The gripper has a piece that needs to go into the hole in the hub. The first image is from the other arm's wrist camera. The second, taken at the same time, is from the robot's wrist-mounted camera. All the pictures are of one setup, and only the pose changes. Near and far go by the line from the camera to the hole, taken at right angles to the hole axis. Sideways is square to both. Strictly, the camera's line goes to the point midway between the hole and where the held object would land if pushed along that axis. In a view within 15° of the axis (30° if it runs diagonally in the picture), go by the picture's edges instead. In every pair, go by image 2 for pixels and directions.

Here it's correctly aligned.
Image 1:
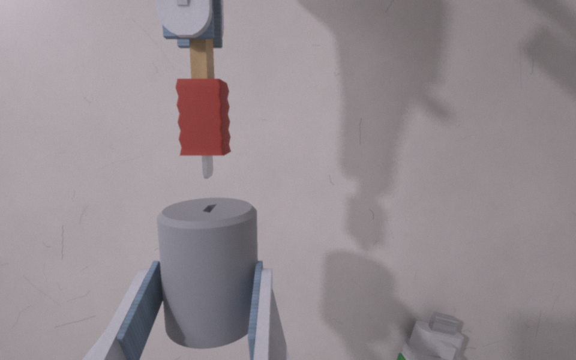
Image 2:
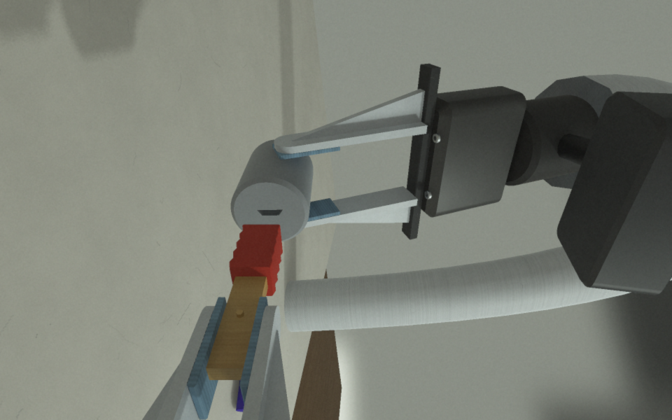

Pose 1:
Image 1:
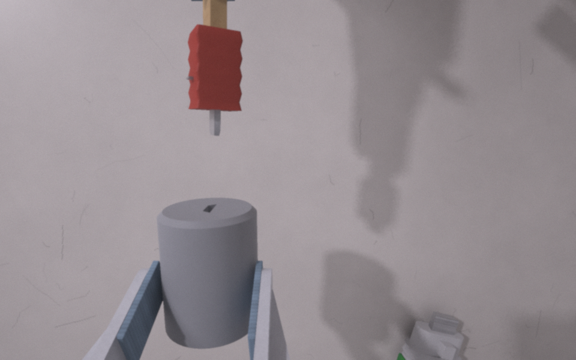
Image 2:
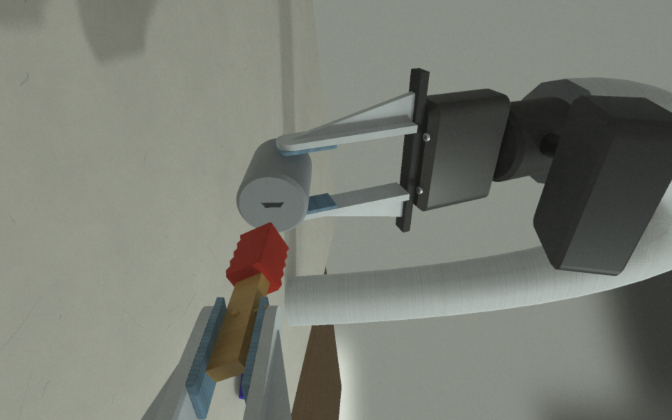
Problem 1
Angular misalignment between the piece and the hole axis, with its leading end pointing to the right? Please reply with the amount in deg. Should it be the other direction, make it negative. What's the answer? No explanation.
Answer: +1
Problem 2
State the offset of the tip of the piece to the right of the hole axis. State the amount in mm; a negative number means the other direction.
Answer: +1.0
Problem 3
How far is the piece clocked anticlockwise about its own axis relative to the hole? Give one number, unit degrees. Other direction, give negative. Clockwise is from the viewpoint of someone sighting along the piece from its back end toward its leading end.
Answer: +26
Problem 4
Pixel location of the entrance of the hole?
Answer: [272, 205]
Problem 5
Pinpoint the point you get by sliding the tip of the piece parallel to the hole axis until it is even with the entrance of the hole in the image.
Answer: [276, 199]
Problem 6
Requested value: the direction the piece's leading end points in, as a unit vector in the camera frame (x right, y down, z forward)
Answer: [0.01, -0.50, 0.87]
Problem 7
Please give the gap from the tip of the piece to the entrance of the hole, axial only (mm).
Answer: 26.0 mm

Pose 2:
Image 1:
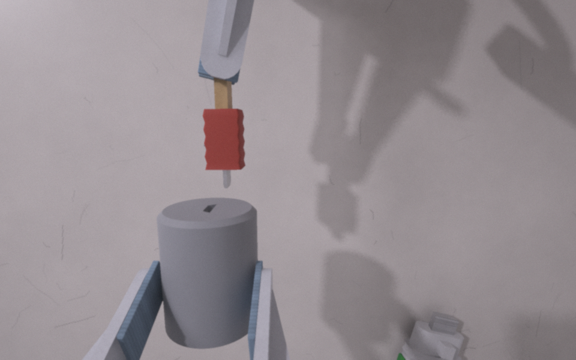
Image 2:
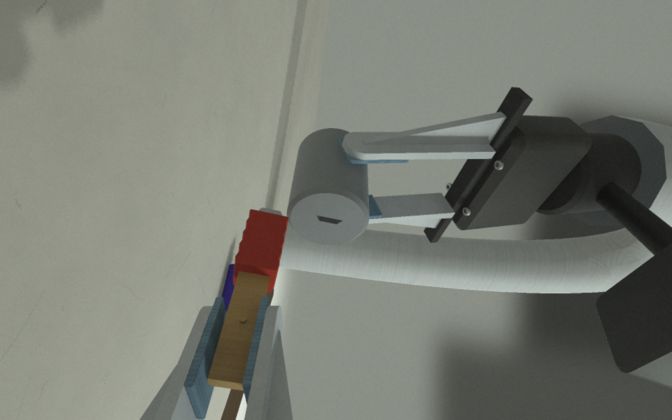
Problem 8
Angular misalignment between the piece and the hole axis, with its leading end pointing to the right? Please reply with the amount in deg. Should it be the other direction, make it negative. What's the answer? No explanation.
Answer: +1
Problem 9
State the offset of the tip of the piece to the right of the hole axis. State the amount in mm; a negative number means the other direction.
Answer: -23.7
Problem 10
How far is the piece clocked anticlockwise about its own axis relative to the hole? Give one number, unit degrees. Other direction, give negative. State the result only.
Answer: 0
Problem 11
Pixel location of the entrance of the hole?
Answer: [328, 220]
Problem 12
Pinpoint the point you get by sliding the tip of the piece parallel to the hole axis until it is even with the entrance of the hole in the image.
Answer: [272, 205]
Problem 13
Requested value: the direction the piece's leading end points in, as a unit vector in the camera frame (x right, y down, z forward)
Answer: [0.06, -0.70, 0.71]
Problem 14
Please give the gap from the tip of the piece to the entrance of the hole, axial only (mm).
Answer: 2.8 mm

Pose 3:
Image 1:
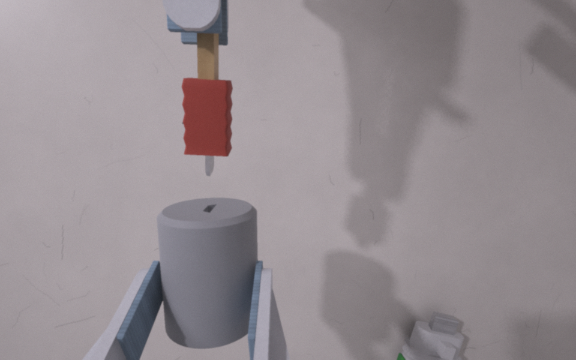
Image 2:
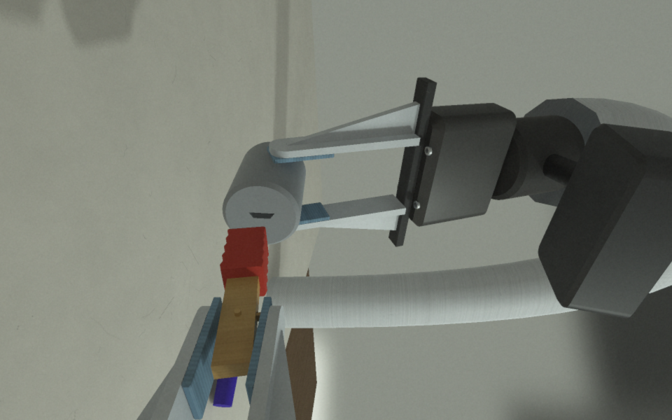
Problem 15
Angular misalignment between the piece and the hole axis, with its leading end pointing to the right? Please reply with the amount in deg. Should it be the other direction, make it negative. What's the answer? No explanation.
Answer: -6
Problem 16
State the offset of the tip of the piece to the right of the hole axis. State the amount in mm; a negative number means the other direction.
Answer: -2.8
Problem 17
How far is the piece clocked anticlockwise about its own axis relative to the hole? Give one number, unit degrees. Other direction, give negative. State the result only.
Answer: +4
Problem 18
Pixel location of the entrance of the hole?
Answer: [261, 215]
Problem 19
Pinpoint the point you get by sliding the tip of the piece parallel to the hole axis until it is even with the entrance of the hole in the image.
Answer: [255, 215]
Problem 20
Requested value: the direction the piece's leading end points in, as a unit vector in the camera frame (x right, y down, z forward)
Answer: [-0.13, -0.49, 0.86]
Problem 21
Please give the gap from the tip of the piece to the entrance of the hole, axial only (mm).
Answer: 12.2 mm

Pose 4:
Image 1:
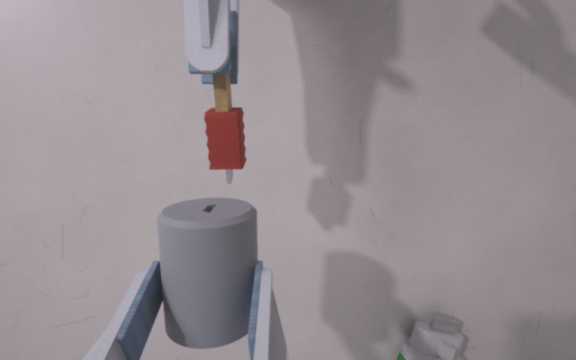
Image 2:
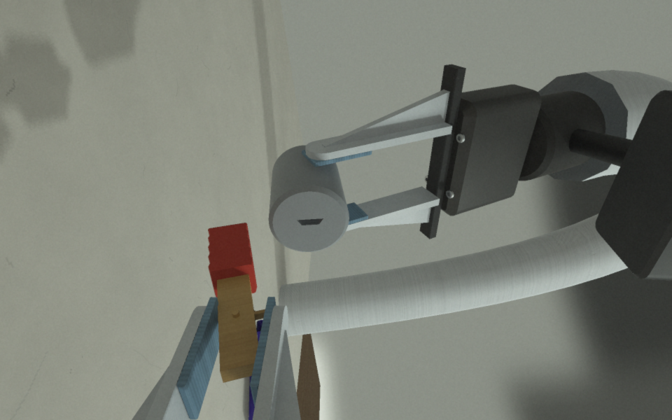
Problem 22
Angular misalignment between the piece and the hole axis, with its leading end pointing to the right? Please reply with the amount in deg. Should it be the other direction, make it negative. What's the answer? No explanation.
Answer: -10
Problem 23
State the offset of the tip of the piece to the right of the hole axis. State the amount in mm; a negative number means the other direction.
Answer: -33.2
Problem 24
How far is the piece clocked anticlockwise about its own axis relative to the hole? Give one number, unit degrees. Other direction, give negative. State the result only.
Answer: 0
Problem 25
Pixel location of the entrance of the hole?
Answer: [310, 222]
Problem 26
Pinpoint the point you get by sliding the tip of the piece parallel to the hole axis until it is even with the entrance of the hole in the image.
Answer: [230, 223]
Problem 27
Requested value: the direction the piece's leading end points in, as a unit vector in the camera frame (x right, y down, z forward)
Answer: [-0.28, -0.53, 0.80]
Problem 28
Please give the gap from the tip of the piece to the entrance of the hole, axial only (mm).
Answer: 3.3 mm

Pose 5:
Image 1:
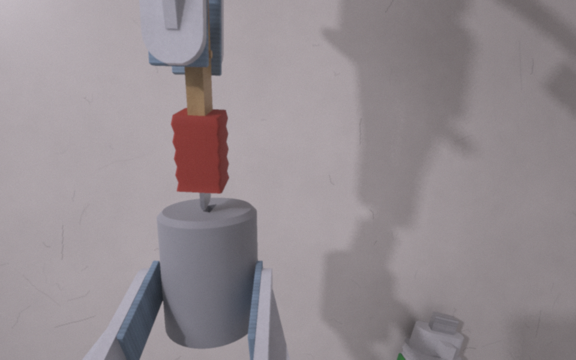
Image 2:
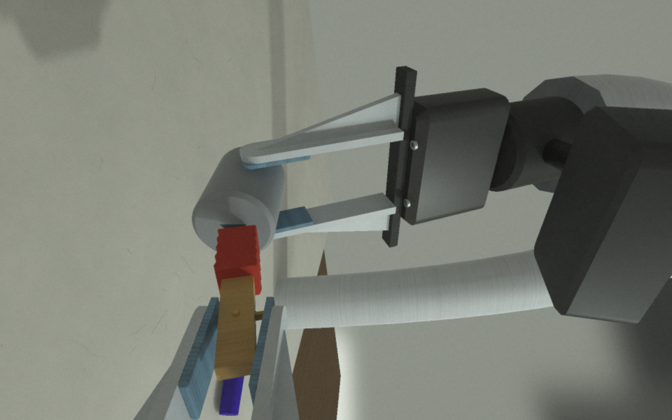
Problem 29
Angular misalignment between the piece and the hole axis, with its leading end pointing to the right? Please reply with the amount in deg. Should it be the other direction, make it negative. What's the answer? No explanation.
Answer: -9
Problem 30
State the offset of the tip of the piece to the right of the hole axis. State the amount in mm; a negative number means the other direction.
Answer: +2.8
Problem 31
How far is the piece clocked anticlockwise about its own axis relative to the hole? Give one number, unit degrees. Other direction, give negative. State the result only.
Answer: 0
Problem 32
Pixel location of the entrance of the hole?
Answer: [233, 227]
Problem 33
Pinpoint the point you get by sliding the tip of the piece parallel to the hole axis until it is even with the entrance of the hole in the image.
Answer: [240, 228]
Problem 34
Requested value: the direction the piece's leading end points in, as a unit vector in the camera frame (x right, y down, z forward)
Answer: [-0.20, -0.51, 0.84]
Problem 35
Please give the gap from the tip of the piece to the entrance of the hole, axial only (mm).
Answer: 1.6 mm
